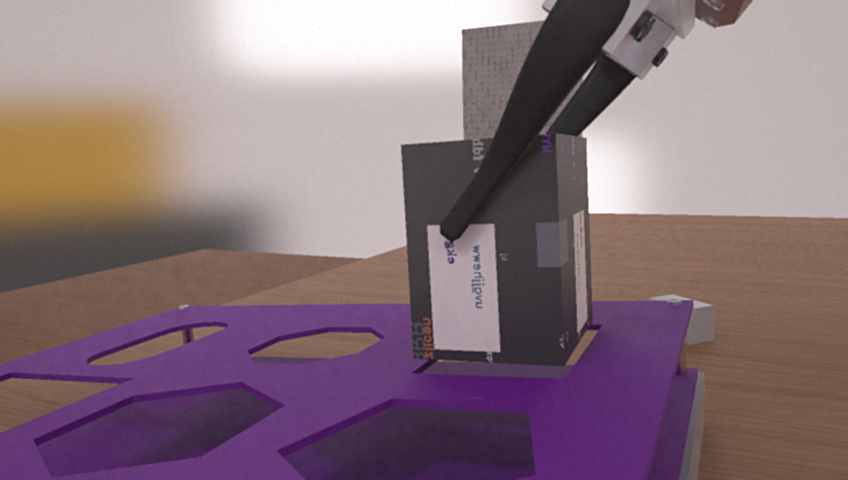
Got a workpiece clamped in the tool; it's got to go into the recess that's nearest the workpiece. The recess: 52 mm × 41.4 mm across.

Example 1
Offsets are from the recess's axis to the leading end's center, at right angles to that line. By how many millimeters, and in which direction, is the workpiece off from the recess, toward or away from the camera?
4 mm away from the camera
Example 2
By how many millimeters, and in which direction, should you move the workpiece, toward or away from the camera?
4 mm toward the camera
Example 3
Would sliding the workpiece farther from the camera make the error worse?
Yes
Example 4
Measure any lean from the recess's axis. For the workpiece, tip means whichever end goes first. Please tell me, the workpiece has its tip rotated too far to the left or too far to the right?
Too far to the left.
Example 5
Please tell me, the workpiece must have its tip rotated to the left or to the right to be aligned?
To the right.
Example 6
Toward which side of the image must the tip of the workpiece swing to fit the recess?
Right
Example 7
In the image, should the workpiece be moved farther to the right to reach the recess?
Yes
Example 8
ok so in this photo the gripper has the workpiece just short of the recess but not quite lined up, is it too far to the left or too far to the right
too far to the left
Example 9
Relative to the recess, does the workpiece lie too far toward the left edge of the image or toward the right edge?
It lies too far toward the left edge.
